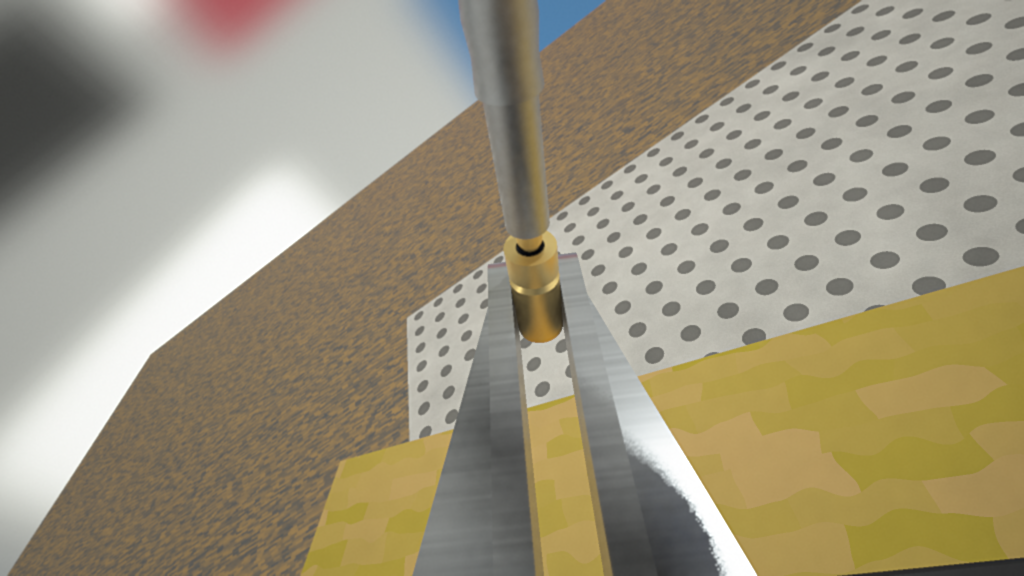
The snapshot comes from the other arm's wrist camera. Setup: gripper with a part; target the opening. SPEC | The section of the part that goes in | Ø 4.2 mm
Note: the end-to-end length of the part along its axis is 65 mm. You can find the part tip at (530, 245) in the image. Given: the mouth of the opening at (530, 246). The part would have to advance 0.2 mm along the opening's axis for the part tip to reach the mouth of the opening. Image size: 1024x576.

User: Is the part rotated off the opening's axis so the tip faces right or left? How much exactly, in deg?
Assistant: 0 deg
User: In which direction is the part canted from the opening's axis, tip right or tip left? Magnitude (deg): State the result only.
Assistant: 0 deg
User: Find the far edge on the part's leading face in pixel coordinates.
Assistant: (529, 239)
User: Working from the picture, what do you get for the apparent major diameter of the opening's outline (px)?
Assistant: 27 px
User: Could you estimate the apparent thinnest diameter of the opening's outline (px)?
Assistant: 19 px
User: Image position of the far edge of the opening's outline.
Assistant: (528, 237)
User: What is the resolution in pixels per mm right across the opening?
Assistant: 6.0
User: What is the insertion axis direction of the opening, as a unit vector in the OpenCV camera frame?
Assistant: [0.12, 0.64, 0.76]
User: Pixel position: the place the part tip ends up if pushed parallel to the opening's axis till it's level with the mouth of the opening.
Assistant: (530, 245)
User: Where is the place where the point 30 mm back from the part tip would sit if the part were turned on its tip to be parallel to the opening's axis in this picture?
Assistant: (506, 65)
